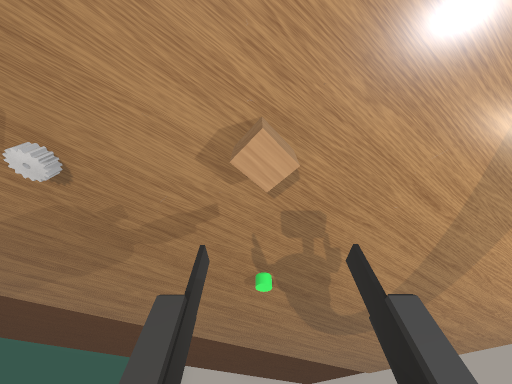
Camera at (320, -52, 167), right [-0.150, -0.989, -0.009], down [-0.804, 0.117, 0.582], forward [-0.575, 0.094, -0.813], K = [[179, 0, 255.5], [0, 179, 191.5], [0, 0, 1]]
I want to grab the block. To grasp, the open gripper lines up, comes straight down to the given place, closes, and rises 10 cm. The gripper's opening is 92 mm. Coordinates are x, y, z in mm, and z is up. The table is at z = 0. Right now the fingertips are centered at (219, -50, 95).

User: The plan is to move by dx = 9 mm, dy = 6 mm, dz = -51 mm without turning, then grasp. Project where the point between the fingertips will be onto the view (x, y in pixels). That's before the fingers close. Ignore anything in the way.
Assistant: (264, 195)

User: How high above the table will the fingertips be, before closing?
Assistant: 45 mm

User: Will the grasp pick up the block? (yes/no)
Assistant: no
